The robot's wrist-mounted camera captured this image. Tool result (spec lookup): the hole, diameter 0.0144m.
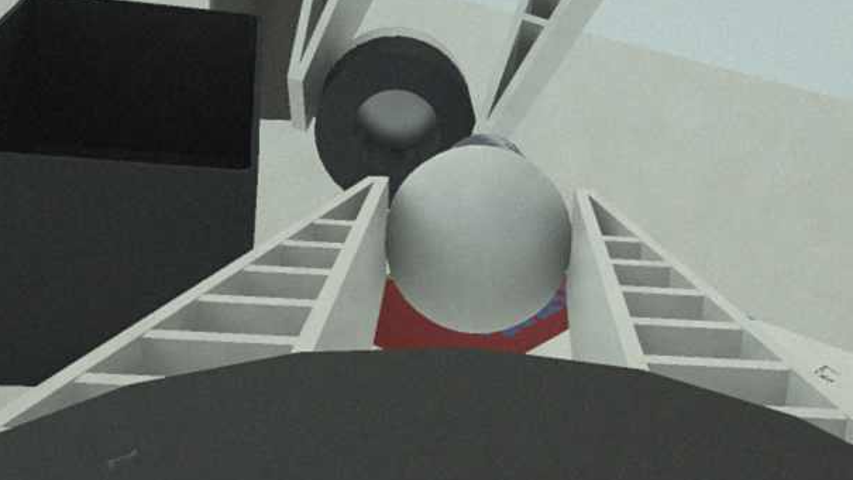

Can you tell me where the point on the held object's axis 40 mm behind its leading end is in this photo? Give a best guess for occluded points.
x=476, y=268
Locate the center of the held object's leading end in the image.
x=484, y=175
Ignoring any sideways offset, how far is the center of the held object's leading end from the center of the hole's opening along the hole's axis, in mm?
Hard to tell from nearly end-on: probably 5 to 26 mm. A look from the side would settle it.
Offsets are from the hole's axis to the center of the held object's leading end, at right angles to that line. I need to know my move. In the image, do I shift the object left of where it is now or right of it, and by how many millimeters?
Left of it, 13.2 mm
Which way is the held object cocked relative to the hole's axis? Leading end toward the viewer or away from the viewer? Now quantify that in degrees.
away, 1 degree
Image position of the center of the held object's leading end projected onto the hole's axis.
x=396, y=157
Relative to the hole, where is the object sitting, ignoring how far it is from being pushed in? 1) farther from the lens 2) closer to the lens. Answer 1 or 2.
1
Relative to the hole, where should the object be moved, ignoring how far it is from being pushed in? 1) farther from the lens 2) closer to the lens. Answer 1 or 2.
2
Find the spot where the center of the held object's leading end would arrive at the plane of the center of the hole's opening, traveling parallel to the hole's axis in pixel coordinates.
x=478, y=150
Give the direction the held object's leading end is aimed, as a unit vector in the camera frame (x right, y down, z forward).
[-0.04, -0.37, 0.93]
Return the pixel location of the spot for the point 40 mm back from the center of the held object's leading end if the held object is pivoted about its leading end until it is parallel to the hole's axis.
x=505, y=268
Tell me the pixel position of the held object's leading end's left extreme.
x=441, y=178
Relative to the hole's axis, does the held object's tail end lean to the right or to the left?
left
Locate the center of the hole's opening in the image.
x=396, y=133
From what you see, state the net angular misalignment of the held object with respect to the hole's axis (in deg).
5 degrees
